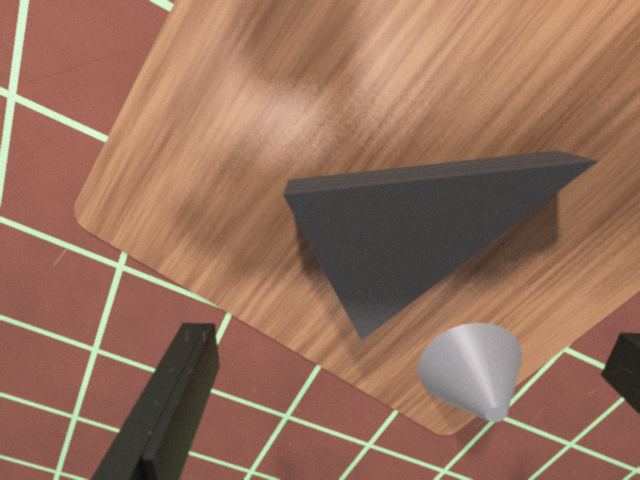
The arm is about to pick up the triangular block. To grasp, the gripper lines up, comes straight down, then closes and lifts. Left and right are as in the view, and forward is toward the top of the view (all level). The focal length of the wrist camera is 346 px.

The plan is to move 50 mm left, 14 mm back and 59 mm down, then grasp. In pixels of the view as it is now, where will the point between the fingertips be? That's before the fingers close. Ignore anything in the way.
(265, 283)

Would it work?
No

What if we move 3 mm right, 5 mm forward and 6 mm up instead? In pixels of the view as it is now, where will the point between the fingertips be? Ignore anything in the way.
(434, 350)

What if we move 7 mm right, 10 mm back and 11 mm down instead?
(424, 352)

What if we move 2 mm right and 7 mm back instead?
(418, 369)

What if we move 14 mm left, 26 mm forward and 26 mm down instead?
(359, 227)

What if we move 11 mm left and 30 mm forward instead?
(382, 250)

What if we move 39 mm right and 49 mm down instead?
(479, 265)

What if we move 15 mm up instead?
(431, 393)

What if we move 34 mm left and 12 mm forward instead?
(290, 314)
